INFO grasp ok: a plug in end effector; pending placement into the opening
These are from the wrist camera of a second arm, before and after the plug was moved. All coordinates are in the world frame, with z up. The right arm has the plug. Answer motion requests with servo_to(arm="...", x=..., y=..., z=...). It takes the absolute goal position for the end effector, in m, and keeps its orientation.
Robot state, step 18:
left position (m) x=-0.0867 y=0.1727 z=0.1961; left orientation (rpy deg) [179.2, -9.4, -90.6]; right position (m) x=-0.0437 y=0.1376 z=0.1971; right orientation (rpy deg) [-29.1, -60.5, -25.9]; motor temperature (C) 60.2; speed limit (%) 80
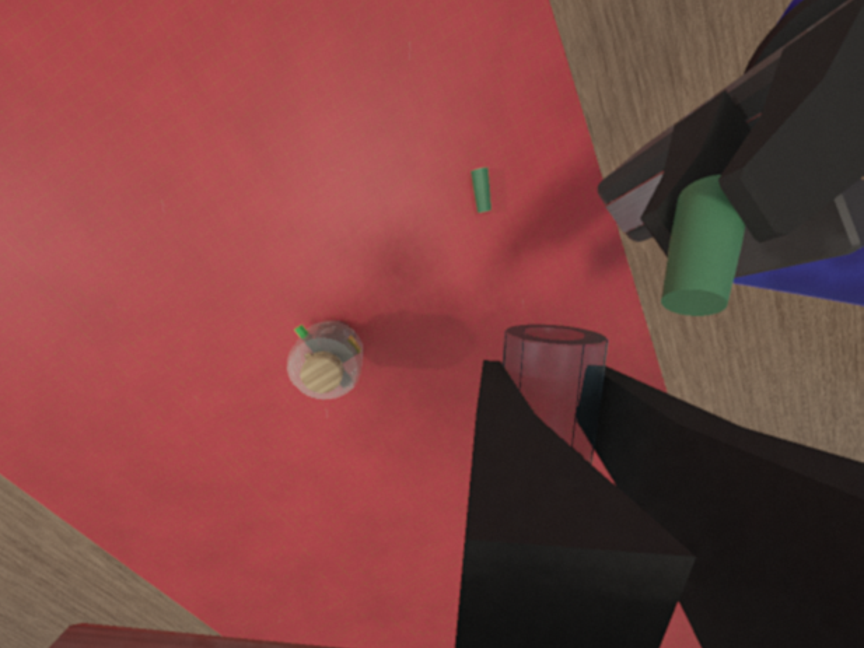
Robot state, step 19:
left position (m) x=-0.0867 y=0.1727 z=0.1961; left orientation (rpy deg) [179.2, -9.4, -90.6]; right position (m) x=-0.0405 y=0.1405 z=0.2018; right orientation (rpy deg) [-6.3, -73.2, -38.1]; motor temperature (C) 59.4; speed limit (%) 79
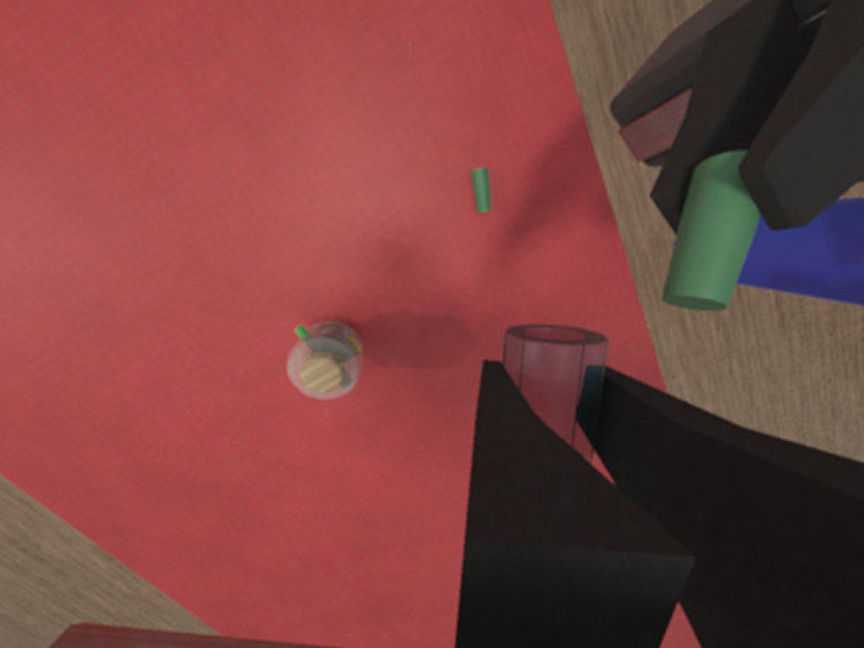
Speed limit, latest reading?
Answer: 79%
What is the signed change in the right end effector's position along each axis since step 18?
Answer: x=0.0032 y=0.0029 z=0.0047
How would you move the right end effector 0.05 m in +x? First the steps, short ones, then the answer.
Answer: Now at x=-0.0405 y=0.1405 z=0.2018
Move by x=0.0500 y=0.0000 z=0.0000
x: -0.0405 + 0.0500 = 0.0095
y: 0.1405 + 0.0000 = 0.1405
z: 0.2018 + 0.0000 = 0.2018
Final answer: servo_to(arm="right", x=0.0095, y=0.1405, z=0.2018)
